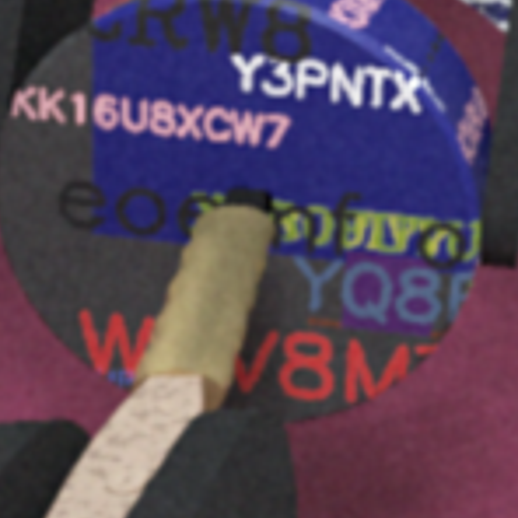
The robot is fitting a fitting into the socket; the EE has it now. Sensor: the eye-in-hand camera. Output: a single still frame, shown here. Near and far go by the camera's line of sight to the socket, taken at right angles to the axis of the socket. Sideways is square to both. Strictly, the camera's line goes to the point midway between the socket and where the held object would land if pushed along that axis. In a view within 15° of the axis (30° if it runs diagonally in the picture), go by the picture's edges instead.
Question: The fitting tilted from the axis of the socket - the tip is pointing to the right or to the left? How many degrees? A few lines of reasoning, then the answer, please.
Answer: Tip at (246, 197)
30 mm back along its center line: (178, 391)
If it were straight, that would be at (124, 364)
The difference has a component of 59.5 px to the right
At about 13.24 px/mm, that's 59.5 / 13.24 = 4.5 mm
Its tail end leans asin(4.5 / 30) = 9° that way, so its tip points to the left
So: Left, 9°
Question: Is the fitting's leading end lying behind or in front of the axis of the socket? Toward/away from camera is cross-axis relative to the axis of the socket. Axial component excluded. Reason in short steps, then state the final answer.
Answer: Tip at (246, 197), socket at (251, 200)
Gap along the axis ≈ 1.9 mm
Pushed straight in, it lands at (251, 189)
Its miss has a component of 9.3 px toward the viewer
Scale that way ≈ 8.91 px/mm
Offset = 9.3 / 8.91 = 1.0 mm
So: In front
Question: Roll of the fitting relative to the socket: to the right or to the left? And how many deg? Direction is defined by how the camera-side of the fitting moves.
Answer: Left, 3°
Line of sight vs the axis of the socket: 30°
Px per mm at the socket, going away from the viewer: 8.9
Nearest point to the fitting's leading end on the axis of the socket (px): (246, 208)
